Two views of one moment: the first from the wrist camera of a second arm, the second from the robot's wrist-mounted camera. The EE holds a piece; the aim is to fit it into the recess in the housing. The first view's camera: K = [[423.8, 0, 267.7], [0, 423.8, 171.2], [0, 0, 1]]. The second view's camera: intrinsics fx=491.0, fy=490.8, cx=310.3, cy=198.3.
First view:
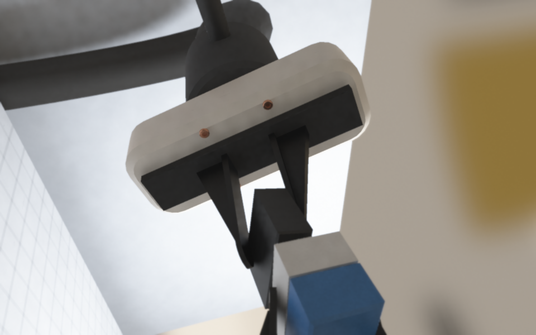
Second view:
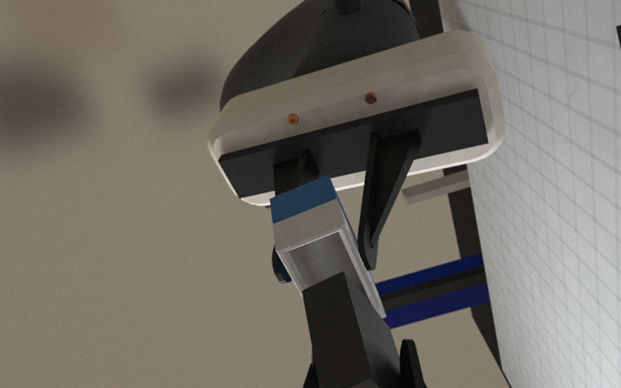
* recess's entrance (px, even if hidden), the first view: x=302, y=282
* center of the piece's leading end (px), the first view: x=288, y=272
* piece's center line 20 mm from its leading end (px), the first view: x=272, y=239
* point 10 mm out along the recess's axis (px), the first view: x=291, y=260
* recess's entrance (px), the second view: x=334, y=286
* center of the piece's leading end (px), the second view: x=347, y=308
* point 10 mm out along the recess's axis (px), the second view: x=341, y=310
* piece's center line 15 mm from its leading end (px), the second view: x=359, y=353
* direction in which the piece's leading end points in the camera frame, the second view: [-0.16, -0.64, 0.75]
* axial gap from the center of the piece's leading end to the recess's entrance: 8 mm
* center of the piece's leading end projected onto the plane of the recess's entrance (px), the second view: x=343, y=290
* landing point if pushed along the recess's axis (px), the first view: x=296, y=289
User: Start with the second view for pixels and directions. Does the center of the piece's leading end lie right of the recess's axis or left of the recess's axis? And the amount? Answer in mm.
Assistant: 2 mm right
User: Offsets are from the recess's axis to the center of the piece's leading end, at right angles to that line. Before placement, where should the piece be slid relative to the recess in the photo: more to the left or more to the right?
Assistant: It should be slid more to the left.
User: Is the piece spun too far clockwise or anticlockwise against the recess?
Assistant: anticlockwise
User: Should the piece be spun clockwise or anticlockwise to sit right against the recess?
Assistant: clockwise
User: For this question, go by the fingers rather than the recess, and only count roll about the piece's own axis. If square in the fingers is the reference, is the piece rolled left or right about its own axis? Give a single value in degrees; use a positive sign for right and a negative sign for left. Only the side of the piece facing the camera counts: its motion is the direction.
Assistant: -31
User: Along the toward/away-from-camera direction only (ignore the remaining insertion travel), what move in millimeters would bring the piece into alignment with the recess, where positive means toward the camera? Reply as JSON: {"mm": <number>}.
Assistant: {"mm": 2}
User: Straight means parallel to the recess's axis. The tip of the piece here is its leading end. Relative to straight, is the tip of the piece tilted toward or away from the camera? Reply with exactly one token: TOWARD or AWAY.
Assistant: TOWARD
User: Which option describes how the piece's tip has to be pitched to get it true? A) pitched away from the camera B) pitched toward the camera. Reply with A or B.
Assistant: A
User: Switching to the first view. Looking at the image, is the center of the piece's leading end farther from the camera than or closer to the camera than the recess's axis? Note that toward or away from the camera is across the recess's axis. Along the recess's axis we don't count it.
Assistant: farther
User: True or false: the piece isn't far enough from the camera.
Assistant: False
